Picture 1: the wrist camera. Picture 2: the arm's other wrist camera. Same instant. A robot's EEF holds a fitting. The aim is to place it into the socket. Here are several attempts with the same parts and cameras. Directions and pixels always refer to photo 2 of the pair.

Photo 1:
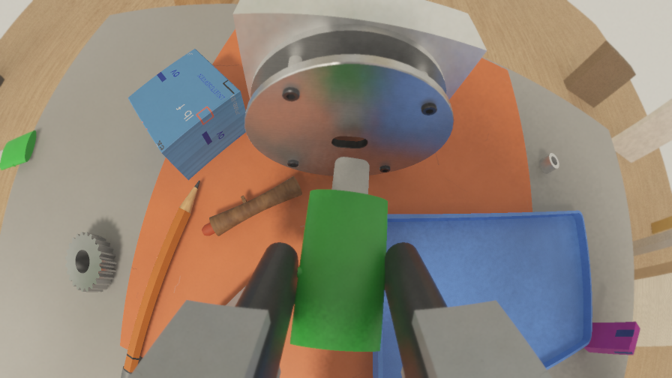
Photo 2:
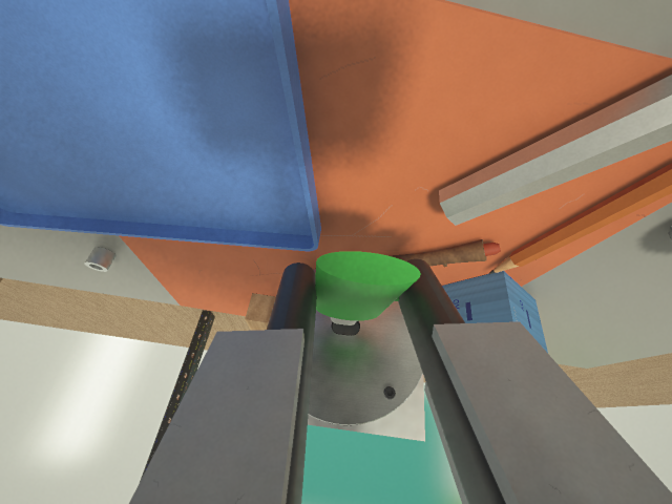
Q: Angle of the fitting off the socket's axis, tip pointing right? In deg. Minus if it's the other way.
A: -6
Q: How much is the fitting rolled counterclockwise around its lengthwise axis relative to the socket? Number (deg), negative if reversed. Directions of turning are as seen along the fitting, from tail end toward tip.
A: 1
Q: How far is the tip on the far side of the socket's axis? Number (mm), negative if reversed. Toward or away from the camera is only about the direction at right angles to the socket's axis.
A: 2.5
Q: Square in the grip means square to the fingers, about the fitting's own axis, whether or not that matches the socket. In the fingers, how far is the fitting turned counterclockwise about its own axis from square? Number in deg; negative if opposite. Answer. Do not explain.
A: -7
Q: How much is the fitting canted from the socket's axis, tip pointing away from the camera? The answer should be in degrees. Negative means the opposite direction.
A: 7
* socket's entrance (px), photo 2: (345, 325)
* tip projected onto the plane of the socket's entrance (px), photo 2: (343, 321)
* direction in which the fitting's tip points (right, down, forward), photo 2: [-0.08, 0.39, 0.92]

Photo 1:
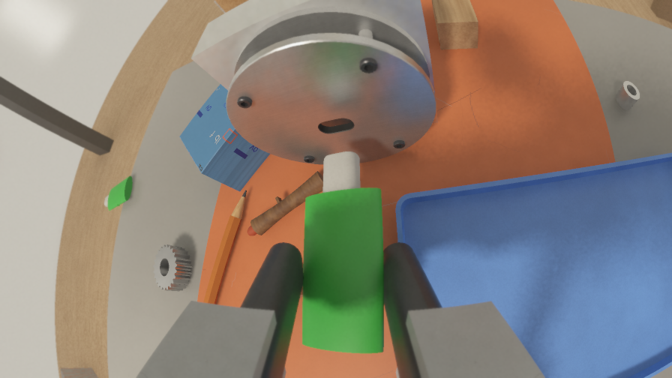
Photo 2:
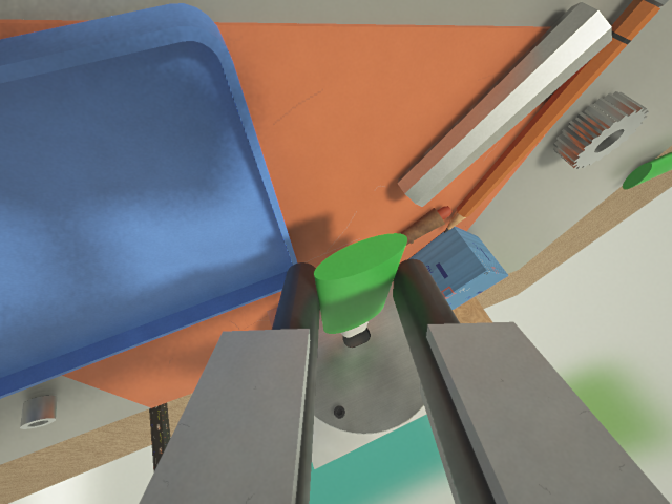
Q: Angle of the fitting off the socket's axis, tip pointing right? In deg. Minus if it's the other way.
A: 0
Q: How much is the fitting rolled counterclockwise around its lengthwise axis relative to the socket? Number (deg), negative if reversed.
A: 3
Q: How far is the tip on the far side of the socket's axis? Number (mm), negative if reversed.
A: 0.9
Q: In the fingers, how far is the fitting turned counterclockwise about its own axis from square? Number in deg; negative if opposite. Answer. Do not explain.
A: 24
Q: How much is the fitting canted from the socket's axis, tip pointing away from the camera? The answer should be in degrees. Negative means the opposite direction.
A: 0
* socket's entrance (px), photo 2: (356, 336)
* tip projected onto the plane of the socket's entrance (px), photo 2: (352, 333)
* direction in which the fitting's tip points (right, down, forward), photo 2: [0.01, 0.51, 0.86]
